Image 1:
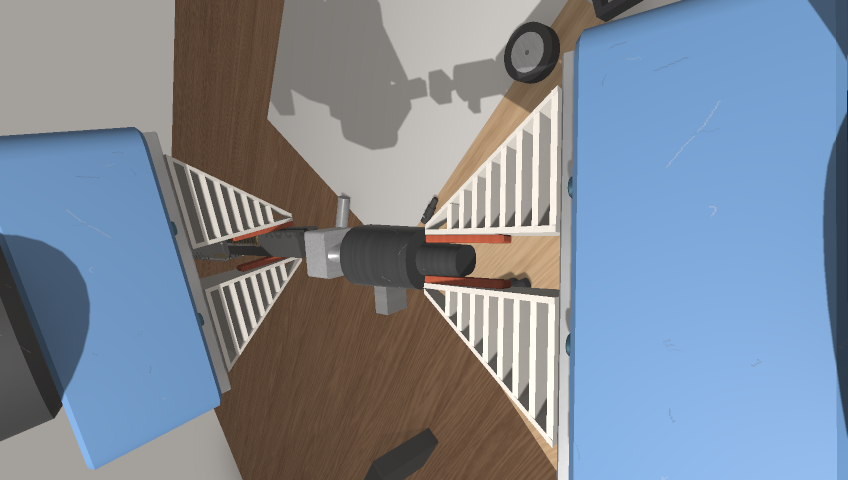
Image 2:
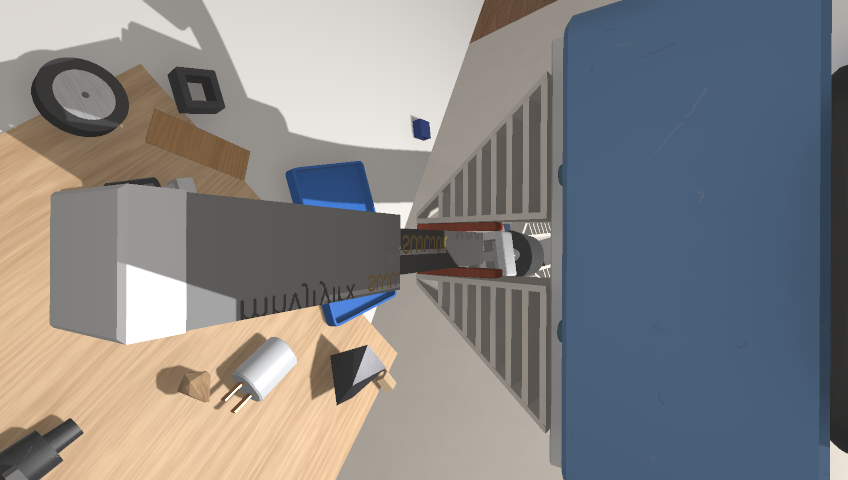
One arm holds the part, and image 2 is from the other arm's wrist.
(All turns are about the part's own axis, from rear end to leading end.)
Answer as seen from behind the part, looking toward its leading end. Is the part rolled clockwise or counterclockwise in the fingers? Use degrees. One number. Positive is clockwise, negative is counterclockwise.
-9
